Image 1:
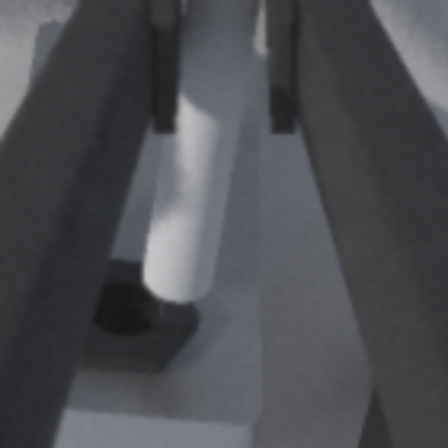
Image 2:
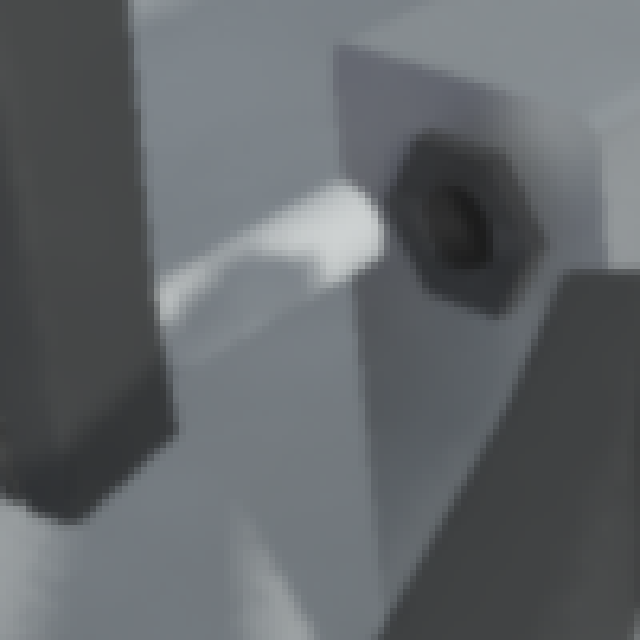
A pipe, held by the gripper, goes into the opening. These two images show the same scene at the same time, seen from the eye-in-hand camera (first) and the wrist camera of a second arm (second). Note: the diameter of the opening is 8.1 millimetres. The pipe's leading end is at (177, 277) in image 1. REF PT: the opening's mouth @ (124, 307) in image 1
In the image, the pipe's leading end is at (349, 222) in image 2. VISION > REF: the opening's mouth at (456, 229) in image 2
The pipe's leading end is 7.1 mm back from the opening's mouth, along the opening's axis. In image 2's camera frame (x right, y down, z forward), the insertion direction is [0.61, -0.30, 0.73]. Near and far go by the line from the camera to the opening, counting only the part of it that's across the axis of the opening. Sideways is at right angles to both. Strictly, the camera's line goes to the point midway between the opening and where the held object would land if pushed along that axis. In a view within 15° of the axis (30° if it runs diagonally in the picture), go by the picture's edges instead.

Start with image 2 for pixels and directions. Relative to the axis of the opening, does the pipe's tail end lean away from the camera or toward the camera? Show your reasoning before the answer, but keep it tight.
Leading end at (349, 222)
10 mm back along its center line: (262, 272)
If it were straight, that would be at (263, 269)
The difference has a component of 2.8 px away from the camera
At about 7.34 px/mm, that's 2.8 / 7.34 = 0.4 mm
Its tail end leans asin(0.4 / 10) = 2° that way, so its leading end points toward the camera
Answer: Away
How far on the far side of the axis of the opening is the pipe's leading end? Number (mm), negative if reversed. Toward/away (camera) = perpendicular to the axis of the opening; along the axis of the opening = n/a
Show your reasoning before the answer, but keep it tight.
Image 2: leading end at (349, 222), opening at (456, 229)
Image 1: leading end at (177, 277), opening at (124, 307)
Let g be the gap along the axis, d the offset away from image 2's camera, and s the offset downward in image 2
s ≈ -4.8 mm
In image 2 it looks 7.5 mm out along the axis: 0.77 g + 0.63 d + 0.01 s = 7.5
In image 1 it looks 5.4 mm across the axis (right is positive): 0.8 d - 0.59 s = 5.4
Solving: g = 7.2 mm, d = 3.2 mm
Answer: 3.2
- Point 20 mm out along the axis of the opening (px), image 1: (141, 167)
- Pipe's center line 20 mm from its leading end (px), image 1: (202, 128)
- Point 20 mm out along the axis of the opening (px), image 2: (286, 324)
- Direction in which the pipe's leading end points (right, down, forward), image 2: [0.63, -0.33, 0.70]
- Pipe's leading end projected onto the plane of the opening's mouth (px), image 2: (408, 191)
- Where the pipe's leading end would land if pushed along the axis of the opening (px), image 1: (171, 325)
